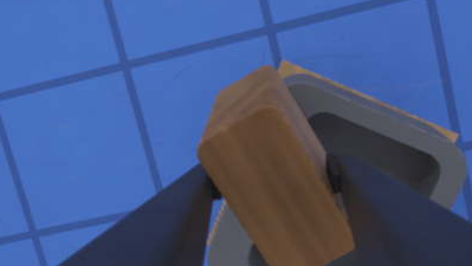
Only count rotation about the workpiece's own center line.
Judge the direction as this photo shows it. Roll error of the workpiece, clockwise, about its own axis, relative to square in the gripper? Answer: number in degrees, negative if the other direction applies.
-27.4
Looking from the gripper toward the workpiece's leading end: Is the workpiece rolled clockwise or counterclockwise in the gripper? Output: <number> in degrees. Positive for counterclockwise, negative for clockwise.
27.4
